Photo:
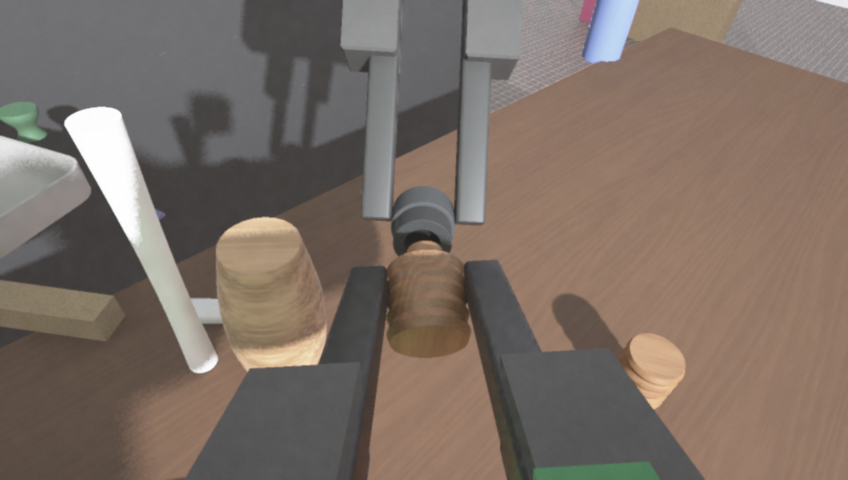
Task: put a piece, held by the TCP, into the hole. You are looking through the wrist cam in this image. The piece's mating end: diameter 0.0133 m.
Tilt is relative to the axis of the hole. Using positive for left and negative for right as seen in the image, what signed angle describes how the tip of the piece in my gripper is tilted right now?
4°

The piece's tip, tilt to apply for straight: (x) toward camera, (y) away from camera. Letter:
y

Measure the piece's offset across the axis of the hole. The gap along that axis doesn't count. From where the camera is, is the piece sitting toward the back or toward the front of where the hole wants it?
front

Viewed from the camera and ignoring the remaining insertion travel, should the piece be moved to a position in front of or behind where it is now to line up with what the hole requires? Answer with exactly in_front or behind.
behind

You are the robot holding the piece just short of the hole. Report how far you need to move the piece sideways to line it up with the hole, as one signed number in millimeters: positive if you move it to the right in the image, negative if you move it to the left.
-0.9 mm
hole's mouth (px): (422, 244)
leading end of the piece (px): (424, 250)
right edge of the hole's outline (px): (441, 245)
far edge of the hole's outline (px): (422, 259)
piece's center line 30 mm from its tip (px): (428, 324)
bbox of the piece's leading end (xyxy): [407, 241, 441, 260]
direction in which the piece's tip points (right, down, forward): [-0.05, -0.81, 0.59]
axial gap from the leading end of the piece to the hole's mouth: 12.5 mm
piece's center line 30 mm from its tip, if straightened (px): (423, 308)
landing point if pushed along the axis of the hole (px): (425, 231)
